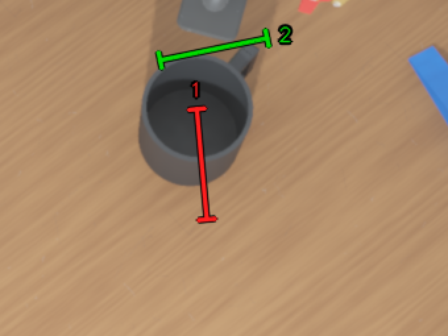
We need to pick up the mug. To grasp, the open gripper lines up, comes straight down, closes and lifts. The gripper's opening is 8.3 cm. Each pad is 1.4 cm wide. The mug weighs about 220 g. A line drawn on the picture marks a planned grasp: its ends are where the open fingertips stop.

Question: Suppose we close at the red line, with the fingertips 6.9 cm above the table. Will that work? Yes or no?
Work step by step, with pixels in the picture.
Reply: Open fingertips: (196, 109) and (206, 219)
Way in: clear.
The fingers overlap it by 1.9 cm from their tips.
Width at the pads: 0.3 cm
Once gripped, the pads press on it head-on.
Weight: about 220 g
Center of mass: (197, 118), 4.3 cm horizontally from the middle of where it's gripped
The pads can hold that.
Answer: Yes
